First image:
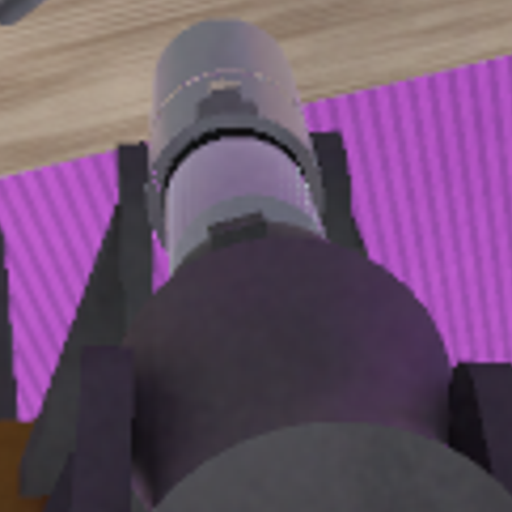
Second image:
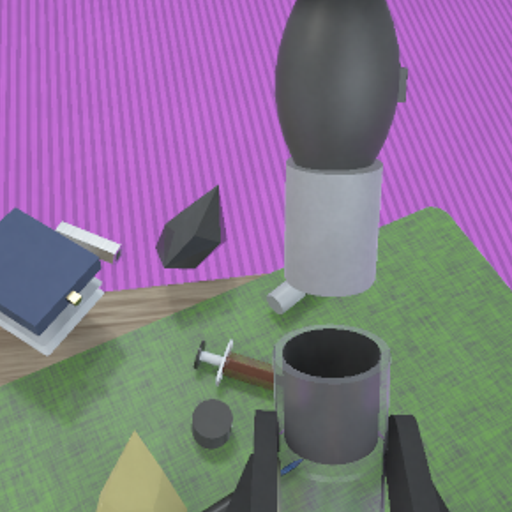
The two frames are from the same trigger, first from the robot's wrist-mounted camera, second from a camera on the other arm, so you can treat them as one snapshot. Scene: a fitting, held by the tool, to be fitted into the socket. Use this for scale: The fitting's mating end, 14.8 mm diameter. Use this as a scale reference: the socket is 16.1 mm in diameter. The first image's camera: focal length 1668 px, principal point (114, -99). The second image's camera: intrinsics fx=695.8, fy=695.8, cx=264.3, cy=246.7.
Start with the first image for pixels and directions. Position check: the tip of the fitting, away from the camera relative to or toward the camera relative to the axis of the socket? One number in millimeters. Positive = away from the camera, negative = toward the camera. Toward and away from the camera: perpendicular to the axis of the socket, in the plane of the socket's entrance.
-3.1

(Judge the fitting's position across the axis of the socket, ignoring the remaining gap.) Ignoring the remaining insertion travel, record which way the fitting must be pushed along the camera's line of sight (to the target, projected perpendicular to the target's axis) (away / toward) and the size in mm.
Away, 3.1 mm
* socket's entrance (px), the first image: (235, 199)
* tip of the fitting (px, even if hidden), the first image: (236, 206)
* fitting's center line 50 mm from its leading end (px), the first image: (287, 427)
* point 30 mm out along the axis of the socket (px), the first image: (246, 306)
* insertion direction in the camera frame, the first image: [0.04, -0.15, 0.99]
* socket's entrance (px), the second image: (331, 351)
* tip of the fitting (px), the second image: (329, 278)
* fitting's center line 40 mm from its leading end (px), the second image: (340, 19)
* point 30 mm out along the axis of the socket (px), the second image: (332, 174)
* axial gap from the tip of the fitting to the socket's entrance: 11.7 mm
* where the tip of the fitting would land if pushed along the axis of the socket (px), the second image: (329, 342)
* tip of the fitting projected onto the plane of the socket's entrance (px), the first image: (232, 171)

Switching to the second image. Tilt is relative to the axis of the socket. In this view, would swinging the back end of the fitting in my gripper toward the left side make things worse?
No
